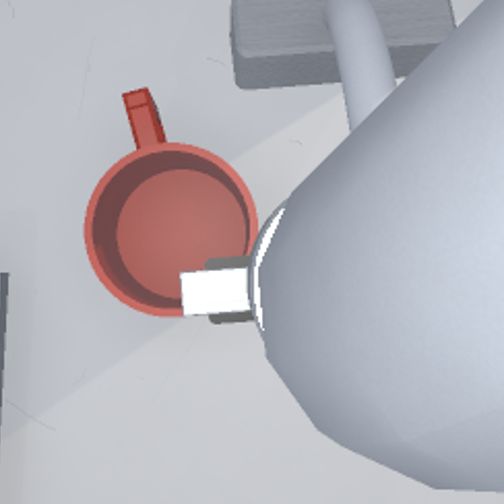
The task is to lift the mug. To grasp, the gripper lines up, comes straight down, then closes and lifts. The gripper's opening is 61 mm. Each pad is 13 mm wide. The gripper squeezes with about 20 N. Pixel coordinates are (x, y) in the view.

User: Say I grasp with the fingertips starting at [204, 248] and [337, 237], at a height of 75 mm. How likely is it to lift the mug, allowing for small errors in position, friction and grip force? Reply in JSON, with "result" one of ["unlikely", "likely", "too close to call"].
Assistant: {"result": "likely"}
